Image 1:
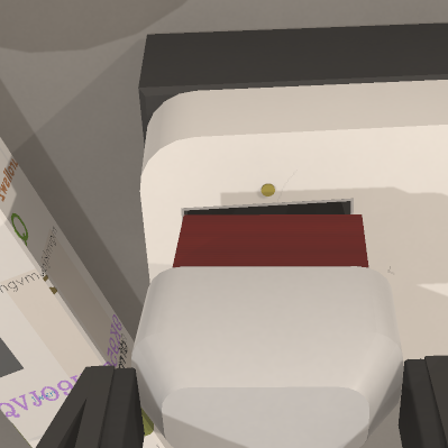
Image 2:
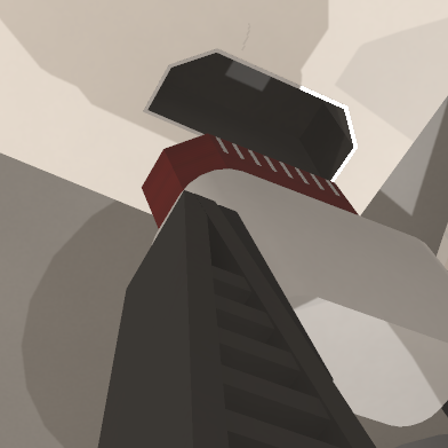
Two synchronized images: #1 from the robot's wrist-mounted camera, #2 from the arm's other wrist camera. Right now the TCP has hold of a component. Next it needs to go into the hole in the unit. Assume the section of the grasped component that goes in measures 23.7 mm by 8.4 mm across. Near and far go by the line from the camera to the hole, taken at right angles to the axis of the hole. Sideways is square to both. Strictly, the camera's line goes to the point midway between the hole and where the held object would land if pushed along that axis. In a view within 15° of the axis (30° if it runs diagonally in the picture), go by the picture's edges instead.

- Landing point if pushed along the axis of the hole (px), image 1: (268, 201)

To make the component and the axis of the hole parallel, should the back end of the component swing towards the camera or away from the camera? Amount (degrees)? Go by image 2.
Towards, 5°
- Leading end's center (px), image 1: (273, 239)
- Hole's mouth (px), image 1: (268, 231)

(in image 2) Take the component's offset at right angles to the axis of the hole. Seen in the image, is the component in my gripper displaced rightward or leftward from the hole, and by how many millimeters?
Leftward, 4.2 mm

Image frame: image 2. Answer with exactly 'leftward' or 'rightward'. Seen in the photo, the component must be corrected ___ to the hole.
rightward

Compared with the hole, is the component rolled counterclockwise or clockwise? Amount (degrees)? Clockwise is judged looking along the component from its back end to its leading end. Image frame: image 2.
0°

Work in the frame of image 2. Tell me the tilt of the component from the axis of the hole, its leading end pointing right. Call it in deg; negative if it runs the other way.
-4

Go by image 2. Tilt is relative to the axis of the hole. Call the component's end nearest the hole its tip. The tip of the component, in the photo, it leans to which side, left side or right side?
left
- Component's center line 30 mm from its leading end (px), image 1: (266, 408)
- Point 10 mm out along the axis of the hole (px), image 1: (274, 272)
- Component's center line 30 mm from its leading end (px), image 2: (347, 351)
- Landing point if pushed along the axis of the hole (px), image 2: (235, 153)
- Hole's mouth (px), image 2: (259, 115)

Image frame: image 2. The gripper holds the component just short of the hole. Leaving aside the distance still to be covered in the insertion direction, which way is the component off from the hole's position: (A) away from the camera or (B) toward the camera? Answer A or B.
A

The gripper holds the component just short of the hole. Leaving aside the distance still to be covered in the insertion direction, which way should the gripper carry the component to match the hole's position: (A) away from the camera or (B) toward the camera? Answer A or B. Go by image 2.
B
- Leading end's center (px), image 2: (251, 189)
